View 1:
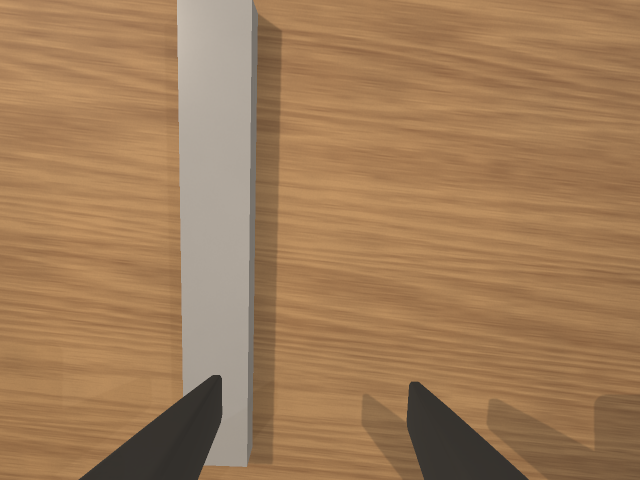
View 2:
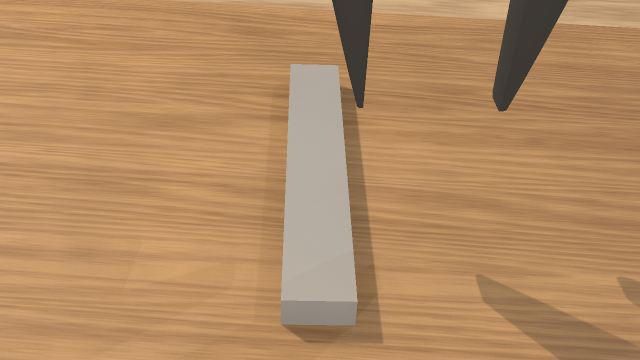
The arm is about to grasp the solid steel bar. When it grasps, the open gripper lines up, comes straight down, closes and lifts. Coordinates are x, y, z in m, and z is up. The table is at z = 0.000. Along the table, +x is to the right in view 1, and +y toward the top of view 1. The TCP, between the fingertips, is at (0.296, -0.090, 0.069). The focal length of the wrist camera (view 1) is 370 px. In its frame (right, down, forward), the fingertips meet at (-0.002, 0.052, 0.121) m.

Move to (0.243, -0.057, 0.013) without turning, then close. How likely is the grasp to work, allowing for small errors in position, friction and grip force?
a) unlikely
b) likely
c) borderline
c
